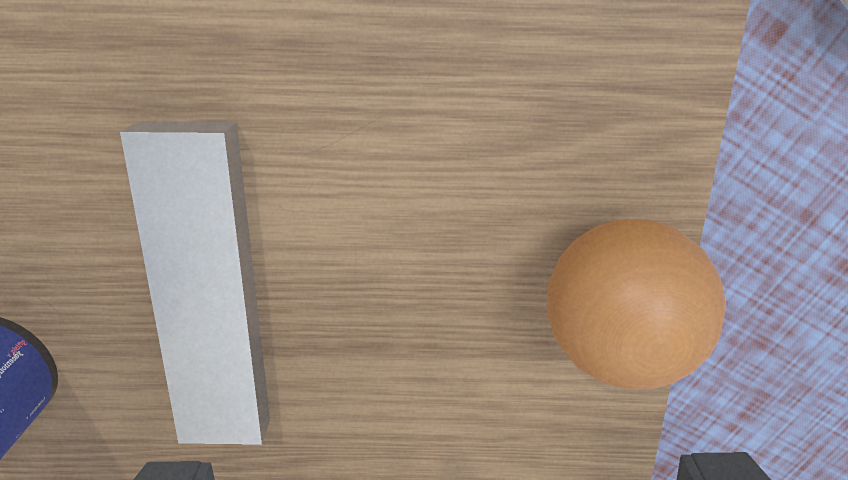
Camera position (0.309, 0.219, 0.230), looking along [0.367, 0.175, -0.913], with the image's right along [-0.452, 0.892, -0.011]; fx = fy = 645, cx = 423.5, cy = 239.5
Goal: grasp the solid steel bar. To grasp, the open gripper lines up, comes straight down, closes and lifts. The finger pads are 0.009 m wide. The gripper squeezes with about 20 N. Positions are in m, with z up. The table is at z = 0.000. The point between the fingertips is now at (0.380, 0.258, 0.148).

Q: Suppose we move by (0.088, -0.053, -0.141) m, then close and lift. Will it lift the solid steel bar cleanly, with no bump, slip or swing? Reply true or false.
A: true

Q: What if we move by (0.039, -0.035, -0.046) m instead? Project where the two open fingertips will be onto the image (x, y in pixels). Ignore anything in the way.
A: (86, 397) and (397, 391)

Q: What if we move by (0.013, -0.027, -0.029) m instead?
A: (114, 374) and (480, 367)

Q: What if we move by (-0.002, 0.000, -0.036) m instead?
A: (270, 350) and (624, 343)
